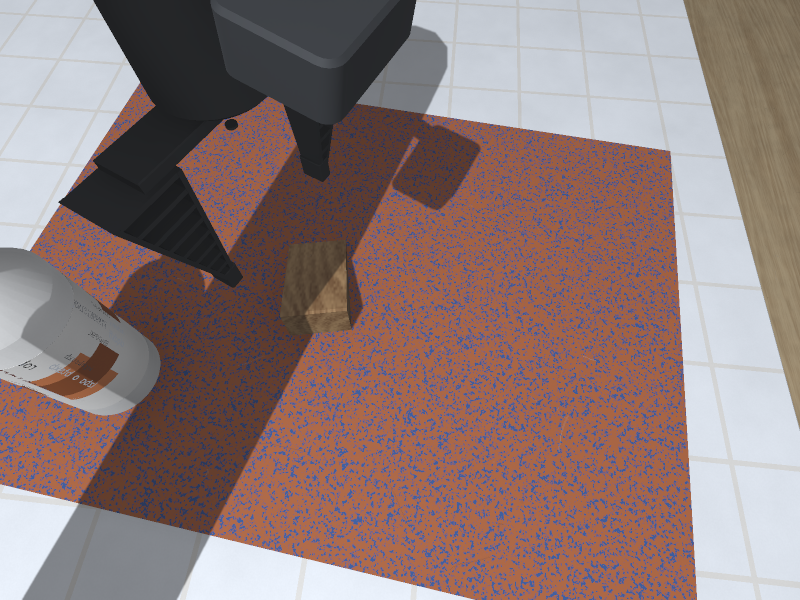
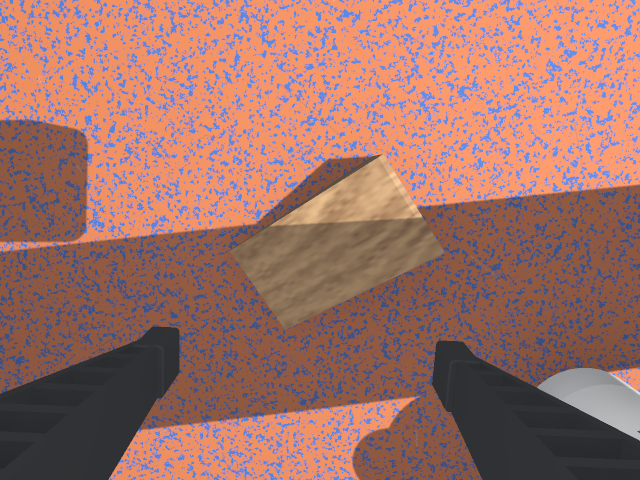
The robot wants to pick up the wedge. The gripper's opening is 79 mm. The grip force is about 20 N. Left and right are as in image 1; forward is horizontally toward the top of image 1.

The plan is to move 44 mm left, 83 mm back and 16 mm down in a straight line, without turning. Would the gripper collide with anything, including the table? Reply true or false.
false
